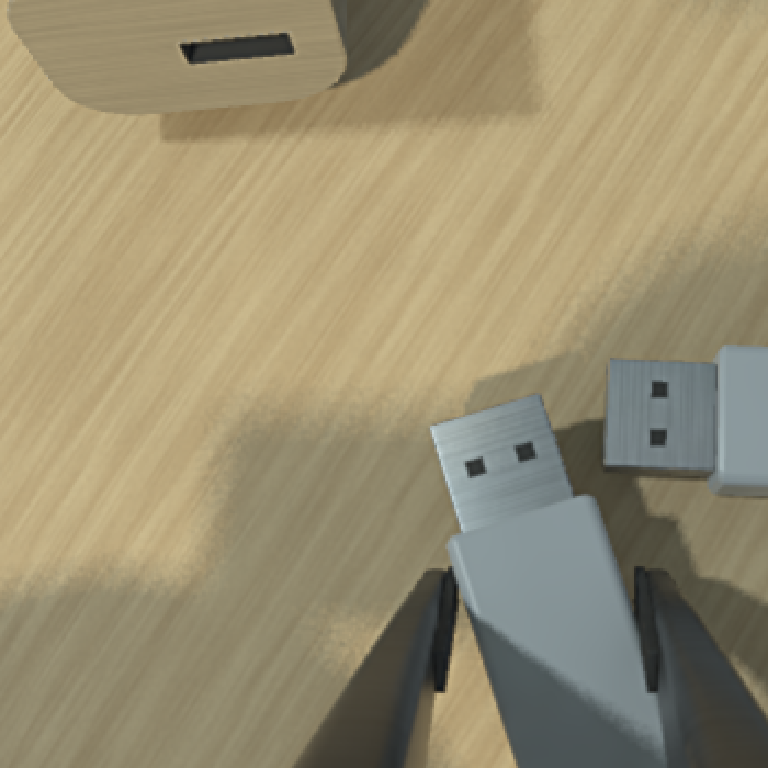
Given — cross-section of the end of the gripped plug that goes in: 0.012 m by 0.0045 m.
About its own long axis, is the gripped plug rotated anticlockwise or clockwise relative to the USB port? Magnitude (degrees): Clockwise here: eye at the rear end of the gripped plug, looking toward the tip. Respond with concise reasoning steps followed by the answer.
Across its tip, its midline runs from [430, 430] to [540, 396]
Matched to the USB port, that would run from [430, 430] to [540, 396]
So it's rolled about 0°
Final answer: 0 degrees
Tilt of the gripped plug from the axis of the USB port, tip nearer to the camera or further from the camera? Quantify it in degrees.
4 degrees further
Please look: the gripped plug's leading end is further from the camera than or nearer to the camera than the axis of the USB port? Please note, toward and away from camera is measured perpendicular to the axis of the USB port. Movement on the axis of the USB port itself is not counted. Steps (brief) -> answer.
Tip at [485, 413], USB port at [237, 48]
Gap along the axis ≈ 39.6 mm
Pushed straight in, it lands at [465, 75]
Its miss has a component of 30.9 px further from the camera
Scale that way ≈ 4.34 px/mm
Offset = 30.9 / 4.34 = 7.1 mm
Final answer: further
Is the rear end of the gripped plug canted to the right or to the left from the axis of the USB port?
right
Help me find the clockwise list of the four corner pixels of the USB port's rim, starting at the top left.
[177, 43], [288, 32], [296, 54], [188, 64]
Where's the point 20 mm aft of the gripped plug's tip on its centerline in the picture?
[544, 595]
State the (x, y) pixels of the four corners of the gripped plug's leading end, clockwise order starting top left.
[428, 425], [539, 390], [540, 401], [432, 435]
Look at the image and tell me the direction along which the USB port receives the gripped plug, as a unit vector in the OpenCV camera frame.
[-0.08, -0.94, 0.32]
